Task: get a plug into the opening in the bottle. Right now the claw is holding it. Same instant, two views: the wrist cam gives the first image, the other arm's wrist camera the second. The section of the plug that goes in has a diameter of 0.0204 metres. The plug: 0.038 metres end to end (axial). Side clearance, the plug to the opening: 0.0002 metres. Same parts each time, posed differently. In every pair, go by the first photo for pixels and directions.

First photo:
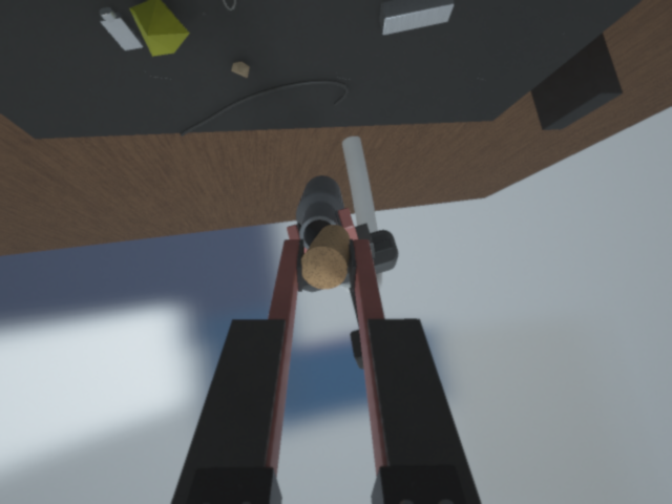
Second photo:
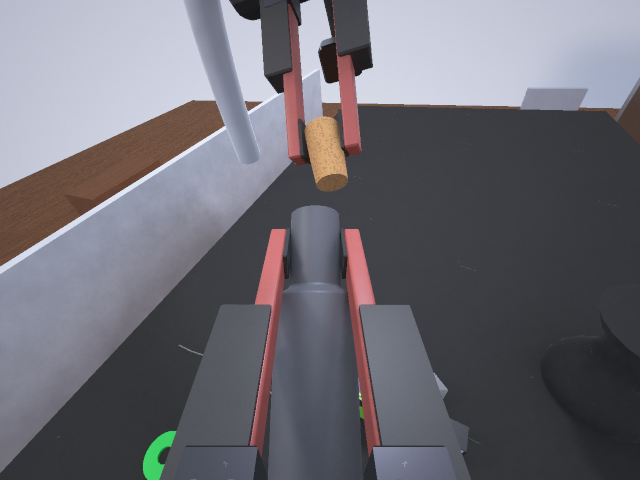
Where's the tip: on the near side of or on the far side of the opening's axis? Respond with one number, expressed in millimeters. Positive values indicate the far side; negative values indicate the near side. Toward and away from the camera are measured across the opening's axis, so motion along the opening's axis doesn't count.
-4.5

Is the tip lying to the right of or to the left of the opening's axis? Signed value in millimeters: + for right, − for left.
8.7

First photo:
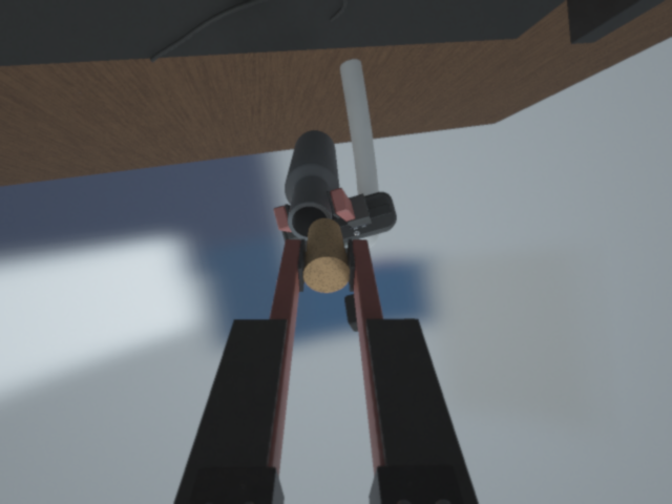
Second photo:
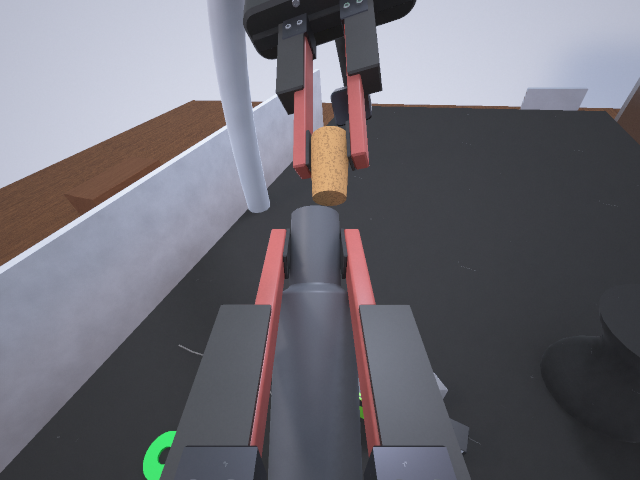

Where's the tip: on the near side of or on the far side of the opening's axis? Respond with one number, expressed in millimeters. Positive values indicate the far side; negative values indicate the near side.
1.5

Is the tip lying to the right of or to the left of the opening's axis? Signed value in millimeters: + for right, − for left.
8.7

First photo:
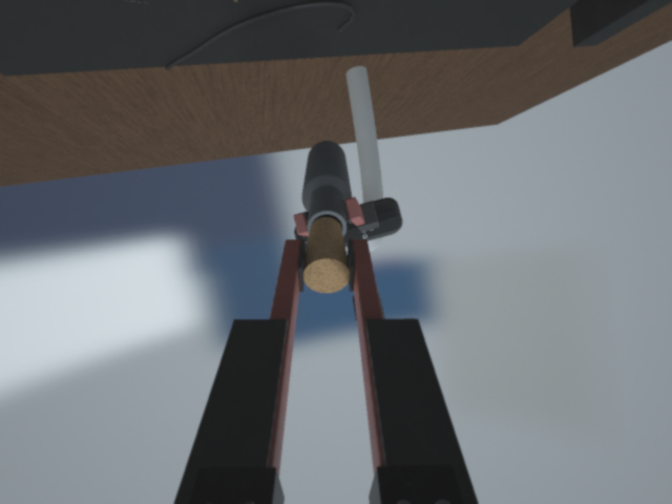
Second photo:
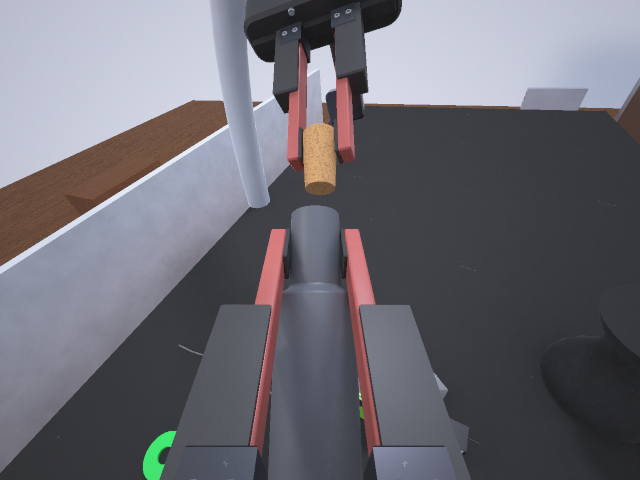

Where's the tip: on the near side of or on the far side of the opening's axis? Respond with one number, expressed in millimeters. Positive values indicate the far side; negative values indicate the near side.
-11.9

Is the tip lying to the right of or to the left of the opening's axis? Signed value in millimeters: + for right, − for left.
-0.8
